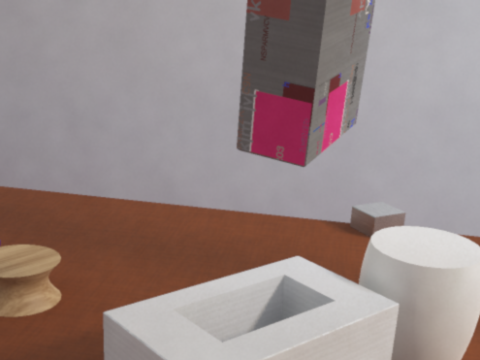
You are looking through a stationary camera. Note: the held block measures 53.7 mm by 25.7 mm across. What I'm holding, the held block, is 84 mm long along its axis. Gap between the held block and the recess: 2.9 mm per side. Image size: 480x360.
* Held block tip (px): (300, 137)
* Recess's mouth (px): (256, 304)
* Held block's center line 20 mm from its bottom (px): (306, 84)
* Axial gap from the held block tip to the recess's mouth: 69.4 mm
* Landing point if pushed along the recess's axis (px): (286, 305)
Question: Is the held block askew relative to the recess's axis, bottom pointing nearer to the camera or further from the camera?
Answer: Further
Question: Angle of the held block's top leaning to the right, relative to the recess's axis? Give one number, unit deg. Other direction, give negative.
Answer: 1.7
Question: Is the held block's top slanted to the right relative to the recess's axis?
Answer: Yes
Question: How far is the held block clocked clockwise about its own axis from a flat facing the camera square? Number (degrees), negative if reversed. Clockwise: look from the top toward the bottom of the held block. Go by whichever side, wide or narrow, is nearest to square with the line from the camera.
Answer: 20.0
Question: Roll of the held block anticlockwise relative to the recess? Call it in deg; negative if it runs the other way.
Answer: 24.5
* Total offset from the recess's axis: 11.9 mm
